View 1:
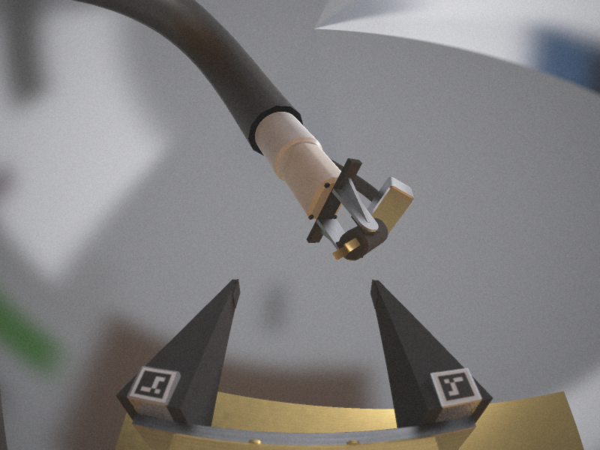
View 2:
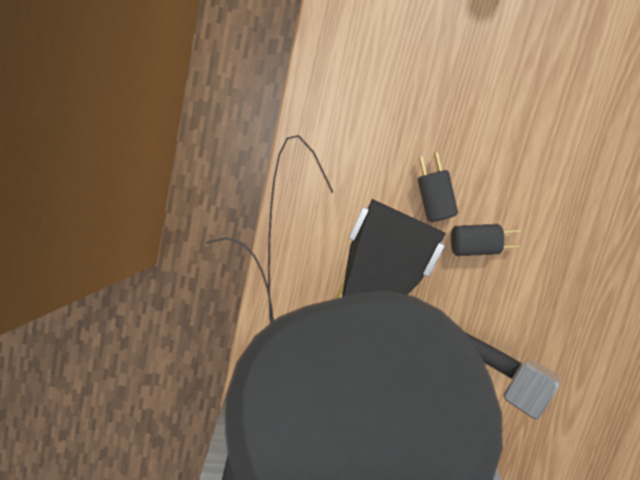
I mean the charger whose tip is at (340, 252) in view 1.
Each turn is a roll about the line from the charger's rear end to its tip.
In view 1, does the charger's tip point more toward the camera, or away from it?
Toward

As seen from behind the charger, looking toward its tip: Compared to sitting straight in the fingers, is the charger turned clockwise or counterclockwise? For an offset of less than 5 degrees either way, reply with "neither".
Counterclockwise

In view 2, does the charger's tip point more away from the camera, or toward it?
Away
